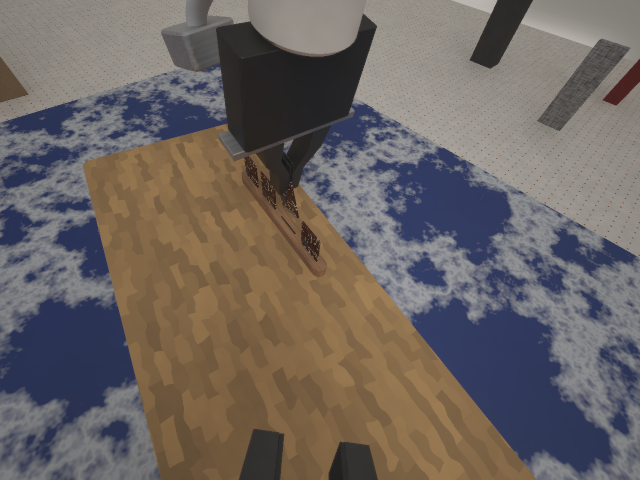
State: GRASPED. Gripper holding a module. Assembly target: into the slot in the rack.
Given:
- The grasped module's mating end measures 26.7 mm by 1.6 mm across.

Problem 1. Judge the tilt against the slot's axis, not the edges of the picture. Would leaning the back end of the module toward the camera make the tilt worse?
No

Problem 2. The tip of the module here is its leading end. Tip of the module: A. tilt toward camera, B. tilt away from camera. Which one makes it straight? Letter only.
B

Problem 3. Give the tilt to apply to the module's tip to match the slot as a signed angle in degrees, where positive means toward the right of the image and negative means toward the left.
-11°

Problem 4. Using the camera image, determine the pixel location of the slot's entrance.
[288, 224]

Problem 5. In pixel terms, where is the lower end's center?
[291, 212]

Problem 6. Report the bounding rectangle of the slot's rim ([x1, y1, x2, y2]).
[280, 215, 296, 234]

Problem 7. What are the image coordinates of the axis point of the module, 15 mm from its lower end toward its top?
[287, 199]

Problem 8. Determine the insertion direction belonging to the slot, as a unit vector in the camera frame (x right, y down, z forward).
[-0.06, 0.57, 0.82]

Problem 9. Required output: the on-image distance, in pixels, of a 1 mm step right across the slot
1.0

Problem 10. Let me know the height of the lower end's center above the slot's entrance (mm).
19.0

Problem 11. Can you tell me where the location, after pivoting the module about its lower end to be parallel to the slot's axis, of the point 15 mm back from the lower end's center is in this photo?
[291, 201]

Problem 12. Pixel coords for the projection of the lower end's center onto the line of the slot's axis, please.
[288, 212]

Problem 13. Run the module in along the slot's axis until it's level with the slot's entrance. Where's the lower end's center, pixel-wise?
[290, 225]
